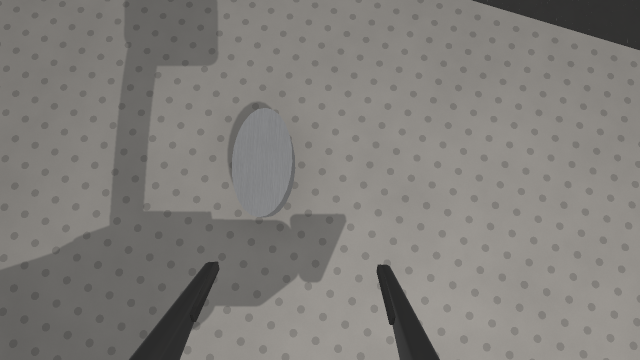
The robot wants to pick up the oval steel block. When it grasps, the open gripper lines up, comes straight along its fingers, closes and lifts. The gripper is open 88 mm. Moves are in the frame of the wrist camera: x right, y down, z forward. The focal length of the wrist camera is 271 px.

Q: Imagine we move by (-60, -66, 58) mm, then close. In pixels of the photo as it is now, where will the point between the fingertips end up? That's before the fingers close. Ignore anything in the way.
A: (226, 156)

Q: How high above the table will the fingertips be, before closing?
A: 9 mm

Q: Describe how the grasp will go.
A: A finger hits the oval steel block on the way in.

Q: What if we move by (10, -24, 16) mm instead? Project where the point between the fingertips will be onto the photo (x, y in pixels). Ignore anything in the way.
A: (316, 218)

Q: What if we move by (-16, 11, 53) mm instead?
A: (283, 258)

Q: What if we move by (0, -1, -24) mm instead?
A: (294, 279)

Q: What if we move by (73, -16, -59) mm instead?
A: (498, 273)

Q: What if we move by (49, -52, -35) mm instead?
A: (405, 172)

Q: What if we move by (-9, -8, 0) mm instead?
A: (282, 251)
